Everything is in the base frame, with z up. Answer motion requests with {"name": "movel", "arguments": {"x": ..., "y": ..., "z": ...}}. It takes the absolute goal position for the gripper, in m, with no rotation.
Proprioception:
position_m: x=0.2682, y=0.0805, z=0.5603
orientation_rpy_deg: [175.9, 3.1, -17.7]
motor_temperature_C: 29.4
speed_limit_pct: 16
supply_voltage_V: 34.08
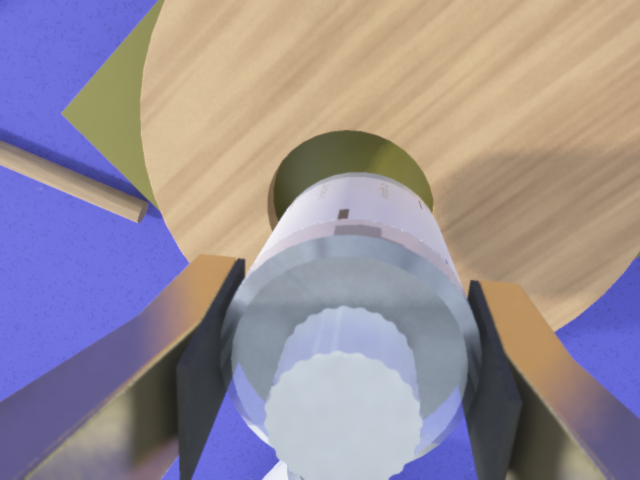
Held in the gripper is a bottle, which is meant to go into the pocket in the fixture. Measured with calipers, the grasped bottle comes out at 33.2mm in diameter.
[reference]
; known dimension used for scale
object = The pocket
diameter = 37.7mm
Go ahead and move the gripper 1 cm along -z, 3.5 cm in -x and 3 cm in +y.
{"name": "movel", "arguments": {"x": 0.2332, "y": 0.1105, "z": 0.5503}}

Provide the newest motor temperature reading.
29.4 C
